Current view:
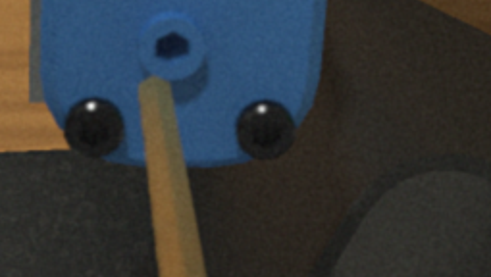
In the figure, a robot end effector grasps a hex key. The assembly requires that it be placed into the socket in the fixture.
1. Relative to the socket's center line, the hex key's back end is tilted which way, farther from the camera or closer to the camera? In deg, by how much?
6° closer

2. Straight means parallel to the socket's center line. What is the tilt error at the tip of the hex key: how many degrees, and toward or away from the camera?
6° away from the camera

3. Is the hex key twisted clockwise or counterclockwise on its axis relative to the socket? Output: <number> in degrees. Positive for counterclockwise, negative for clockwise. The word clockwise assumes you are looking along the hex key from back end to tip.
4

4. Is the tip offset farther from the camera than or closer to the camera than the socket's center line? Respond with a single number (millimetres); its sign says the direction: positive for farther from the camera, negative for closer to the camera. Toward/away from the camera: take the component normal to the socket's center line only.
0.1

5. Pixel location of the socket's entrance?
(172, 49)

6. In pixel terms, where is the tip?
(154, 91)

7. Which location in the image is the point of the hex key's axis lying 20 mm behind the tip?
(166, 173)

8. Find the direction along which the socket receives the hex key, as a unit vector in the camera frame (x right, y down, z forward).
[-0.09, -0.34, 0.94]

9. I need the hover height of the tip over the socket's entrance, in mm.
8.6

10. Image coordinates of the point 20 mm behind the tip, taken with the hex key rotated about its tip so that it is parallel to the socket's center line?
(166, 200)

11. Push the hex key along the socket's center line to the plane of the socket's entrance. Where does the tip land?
(149, 53)
